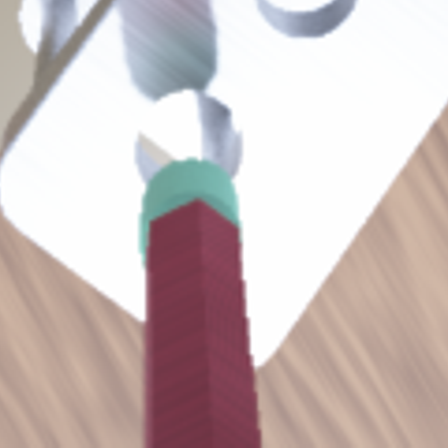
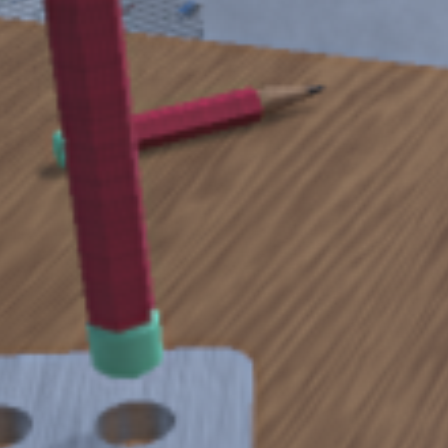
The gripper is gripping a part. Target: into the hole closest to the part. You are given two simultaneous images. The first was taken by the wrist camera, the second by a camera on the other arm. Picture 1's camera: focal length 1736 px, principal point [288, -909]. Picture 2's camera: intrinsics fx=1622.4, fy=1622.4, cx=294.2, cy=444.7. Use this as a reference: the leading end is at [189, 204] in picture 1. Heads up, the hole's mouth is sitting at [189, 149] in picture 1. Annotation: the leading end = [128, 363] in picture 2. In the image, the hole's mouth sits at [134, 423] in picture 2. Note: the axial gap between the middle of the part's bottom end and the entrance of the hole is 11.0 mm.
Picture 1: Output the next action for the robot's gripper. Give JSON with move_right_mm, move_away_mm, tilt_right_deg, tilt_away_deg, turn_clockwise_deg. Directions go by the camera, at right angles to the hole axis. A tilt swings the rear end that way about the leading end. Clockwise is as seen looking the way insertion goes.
{"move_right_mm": 0.3, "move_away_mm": 0.0, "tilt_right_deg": 0, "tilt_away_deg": 0, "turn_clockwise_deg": 0}
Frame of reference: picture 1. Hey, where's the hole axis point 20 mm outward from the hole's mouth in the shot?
[194, 254]
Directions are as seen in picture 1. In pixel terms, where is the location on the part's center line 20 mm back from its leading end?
[195, 323]
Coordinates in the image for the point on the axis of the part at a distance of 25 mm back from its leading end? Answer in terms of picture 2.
[109, 213]
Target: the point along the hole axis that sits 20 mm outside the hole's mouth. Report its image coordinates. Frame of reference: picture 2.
[120, 310]
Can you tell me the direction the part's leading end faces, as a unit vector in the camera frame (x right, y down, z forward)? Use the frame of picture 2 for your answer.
[0.05, 0.81, 0.58]
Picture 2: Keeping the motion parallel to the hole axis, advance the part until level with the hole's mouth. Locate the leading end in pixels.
[135, 424]
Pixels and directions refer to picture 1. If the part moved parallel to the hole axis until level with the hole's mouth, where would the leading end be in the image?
[186, 149]
